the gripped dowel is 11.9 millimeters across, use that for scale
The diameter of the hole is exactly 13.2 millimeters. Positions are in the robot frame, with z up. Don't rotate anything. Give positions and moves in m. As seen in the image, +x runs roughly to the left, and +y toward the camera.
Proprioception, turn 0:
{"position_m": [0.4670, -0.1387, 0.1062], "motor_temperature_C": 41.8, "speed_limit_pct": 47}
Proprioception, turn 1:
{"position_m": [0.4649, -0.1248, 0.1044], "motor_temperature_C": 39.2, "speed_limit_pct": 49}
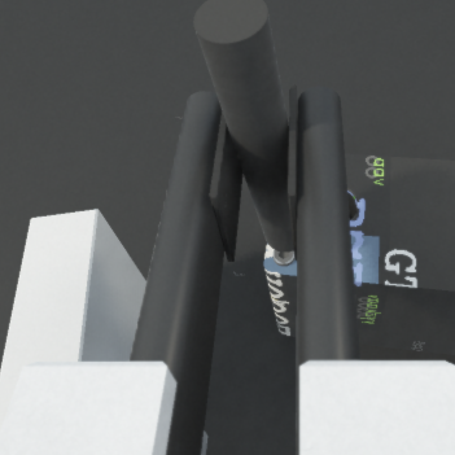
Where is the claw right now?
[0.4649, -0.1248, 0.1044]

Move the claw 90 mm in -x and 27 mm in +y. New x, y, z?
[0.3749, -0.0978, 0.1044]

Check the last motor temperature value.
39.2 C

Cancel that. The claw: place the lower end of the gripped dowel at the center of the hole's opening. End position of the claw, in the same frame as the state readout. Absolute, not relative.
[0.4523, -0.1408, 0.0942]

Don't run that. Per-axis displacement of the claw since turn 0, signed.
[-0.0021, 0.0139, -0.0018]
